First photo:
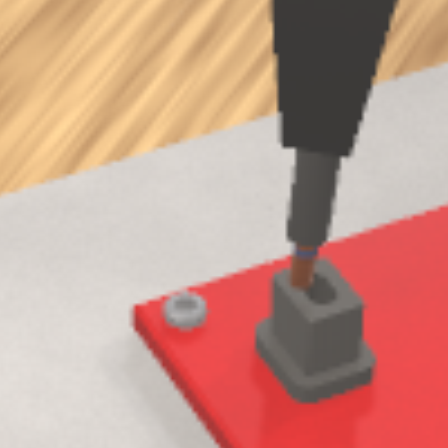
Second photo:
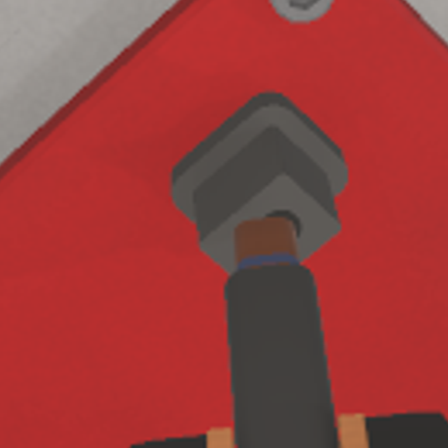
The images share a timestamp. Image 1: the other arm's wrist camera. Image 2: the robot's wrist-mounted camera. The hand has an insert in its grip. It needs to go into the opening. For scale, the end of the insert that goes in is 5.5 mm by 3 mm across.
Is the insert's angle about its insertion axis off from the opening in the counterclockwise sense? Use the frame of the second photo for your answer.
No.
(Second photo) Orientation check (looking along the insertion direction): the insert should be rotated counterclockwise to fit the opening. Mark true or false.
True
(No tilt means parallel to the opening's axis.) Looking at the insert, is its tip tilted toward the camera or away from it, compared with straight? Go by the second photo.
toward
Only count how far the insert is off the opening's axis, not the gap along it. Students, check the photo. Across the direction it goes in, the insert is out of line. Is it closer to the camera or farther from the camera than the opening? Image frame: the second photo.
Closer
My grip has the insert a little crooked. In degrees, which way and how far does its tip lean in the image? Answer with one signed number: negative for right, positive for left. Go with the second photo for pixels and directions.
-2°
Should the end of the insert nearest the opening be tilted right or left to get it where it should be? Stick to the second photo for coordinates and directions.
left
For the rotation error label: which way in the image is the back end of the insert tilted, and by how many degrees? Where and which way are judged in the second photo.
Left, 2°
